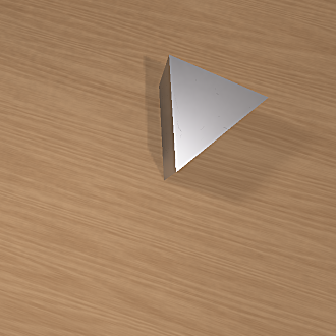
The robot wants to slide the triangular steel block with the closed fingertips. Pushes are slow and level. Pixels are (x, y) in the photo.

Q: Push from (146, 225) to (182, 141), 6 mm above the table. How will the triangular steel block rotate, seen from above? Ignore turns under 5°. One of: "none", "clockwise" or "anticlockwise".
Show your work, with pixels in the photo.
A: In the photo, it goes mostly up.
The center of mass is at (194, 118). Projected to the push's height, it's at (188, 125).
The push's line passes through the center of mass.
Pushing up, through the center of mass, slides it with almost no turn.
Answer: none
